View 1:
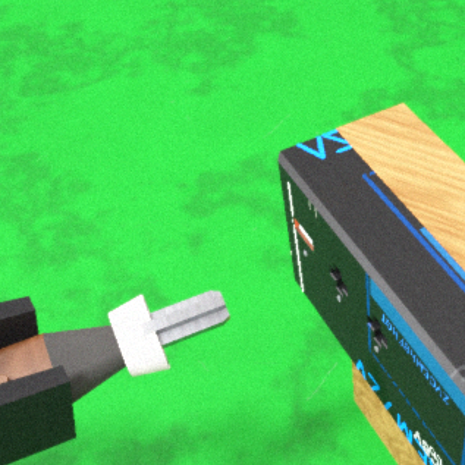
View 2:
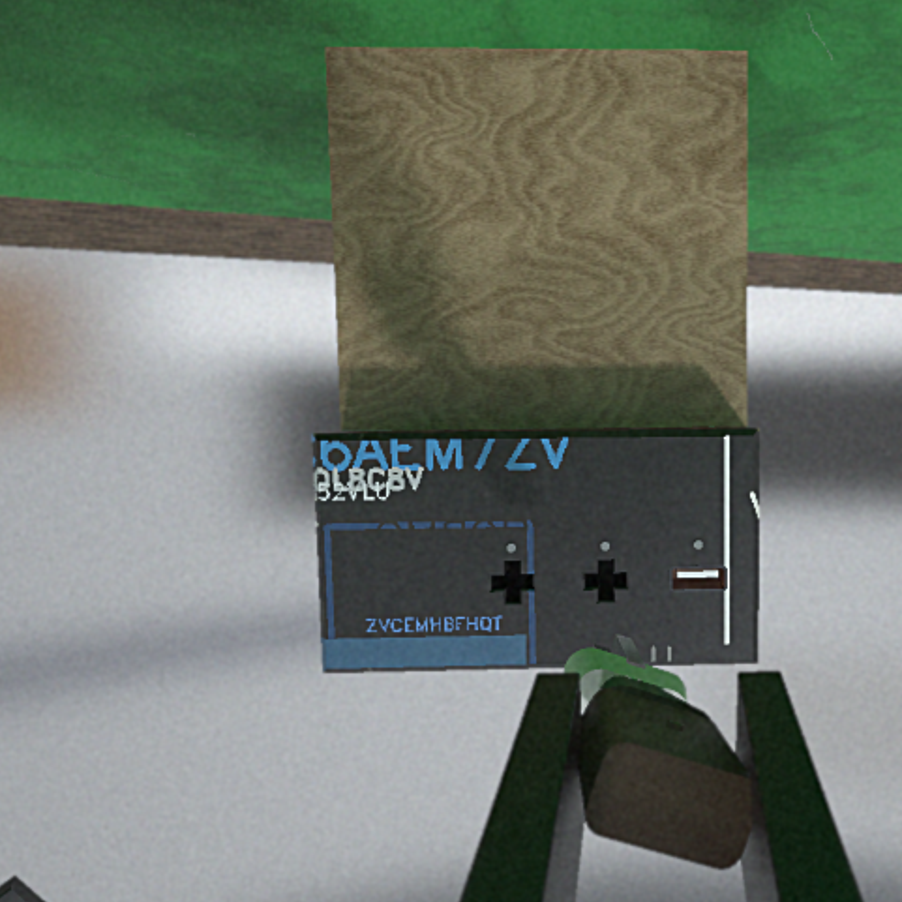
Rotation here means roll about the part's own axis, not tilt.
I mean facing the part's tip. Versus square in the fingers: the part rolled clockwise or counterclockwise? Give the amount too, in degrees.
20 degrees counterclockwise

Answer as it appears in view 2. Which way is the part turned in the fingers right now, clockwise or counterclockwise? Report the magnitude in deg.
20 degrees clockwise

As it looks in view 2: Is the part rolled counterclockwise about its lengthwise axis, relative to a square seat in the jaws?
no
